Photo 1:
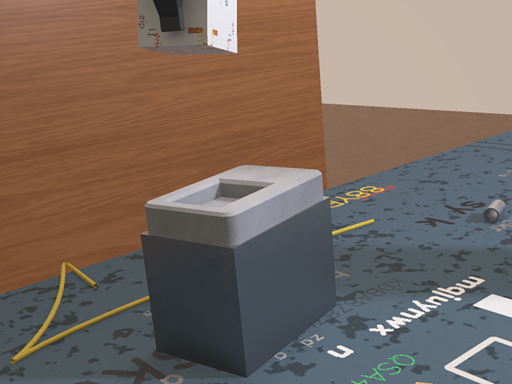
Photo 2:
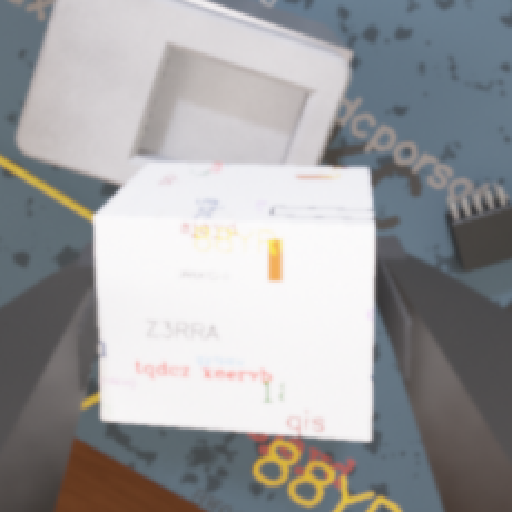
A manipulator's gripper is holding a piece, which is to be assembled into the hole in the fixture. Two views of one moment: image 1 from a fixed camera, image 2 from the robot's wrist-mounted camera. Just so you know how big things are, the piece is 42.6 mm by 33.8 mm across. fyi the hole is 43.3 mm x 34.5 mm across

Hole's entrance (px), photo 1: (219, 191)
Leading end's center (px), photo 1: (189, 50)
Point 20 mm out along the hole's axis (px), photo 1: (215, 153)
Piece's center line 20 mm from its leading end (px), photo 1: (189, 7)
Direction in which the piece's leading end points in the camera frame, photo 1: [0.00, 0.99, 0.12]
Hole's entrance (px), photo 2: (222, 126)
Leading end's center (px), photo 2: (257, 248)
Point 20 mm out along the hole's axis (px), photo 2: (221, 147)
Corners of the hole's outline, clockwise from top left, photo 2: (170, 49), (311, 95), (272, 201), (135, 158)
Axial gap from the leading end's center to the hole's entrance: 73 mm
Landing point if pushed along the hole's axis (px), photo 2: (249, 141)
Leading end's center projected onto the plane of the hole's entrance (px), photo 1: (206, 195)
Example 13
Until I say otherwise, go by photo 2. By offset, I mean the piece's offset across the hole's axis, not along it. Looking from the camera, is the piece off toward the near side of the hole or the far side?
Far side
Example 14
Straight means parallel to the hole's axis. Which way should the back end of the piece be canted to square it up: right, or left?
It should be canted right.
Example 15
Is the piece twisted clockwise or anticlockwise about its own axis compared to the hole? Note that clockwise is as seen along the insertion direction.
Anticlockwise
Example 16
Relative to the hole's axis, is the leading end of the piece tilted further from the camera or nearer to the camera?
Further
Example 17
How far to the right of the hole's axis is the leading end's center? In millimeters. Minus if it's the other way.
8
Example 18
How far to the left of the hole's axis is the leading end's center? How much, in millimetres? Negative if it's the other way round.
-8
